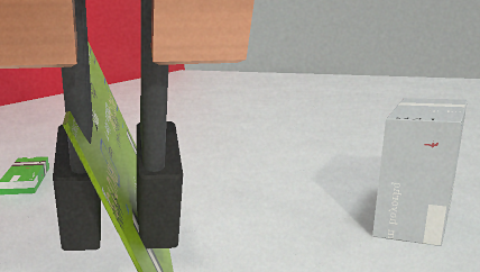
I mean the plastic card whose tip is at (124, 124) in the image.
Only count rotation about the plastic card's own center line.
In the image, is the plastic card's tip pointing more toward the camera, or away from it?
away

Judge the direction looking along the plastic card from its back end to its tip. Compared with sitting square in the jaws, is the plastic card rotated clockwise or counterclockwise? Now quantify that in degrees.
counterclockwise, 23 degrees
